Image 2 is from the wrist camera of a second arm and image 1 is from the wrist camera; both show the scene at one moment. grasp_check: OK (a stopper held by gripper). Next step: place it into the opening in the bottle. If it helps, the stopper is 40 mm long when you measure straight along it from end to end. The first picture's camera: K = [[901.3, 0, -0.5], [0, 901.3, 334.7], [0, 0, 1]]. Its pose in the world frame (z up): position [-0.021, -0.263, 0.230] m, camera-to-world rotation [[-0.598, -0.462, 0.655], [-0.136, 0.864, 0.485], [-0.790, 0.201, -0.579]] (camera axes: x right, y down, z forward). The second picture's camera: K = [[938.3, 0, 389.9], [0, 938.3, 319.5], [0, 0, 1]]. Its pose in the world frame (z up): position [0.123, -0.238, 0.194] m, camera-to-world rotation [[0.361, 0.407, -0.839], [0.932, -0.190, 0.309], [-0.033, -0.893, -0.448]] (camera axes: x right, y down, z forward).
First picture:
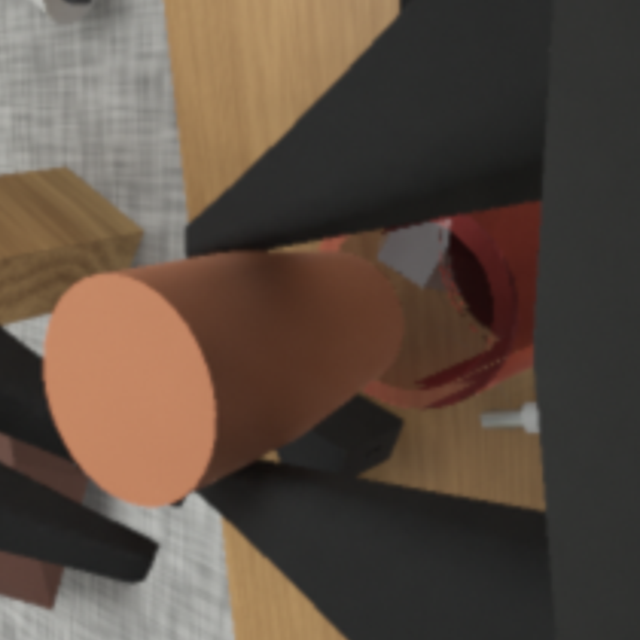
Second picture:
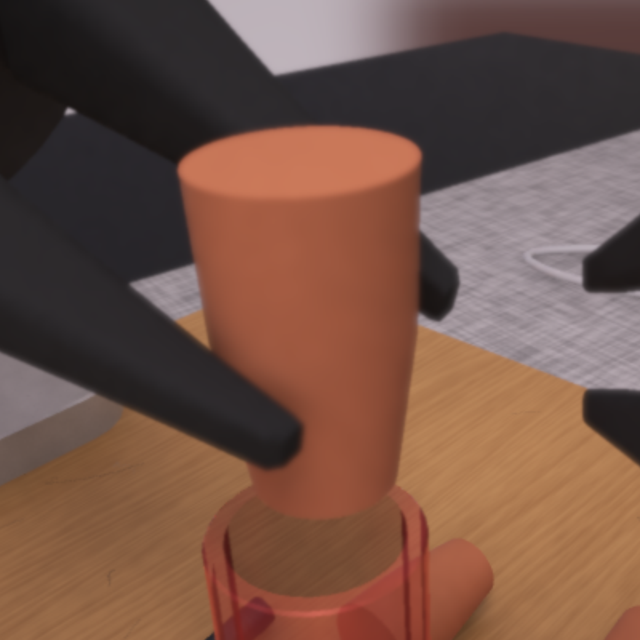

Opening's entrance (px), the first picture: x=402, y=304
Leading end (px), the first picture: x=338, y=319
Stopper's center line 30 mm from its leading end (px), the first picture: x=183, y=370
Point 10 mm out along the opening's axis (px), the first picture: x=361, y=318
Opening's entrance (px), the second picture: x=315, y=532
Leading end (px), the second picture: x=325, y=472
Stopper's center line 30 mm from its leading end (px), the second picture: x=307, y=246
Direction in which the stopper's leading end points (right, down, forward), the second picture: [0.03, 0.89, 0.45]
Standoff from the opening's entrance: 11 mm
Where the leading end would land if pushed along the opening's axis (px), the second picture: x=330, y=541
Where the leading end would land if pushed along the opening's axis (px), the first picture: x=382, y=304

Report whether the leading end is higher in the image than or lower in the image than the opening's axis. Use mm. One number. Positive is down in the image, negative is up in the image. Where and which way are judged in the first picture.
-1

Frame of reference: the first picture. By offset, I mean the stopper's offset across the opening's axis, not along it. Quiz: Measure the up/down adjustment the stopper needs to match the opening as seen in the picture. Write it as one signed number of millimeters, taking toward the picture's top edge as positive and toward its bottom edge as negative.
-1 mm

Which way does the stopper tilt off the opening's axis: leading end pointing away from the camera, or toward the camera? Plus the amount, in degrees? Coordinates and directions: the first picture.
0°

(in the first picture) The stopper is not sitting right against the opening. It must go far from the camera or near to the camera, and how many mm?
Near to the camera, by 3 mm.

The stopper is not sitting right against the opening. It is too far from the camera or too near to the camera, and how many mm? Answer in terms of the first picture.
Too far from the camera, by 3 mm.
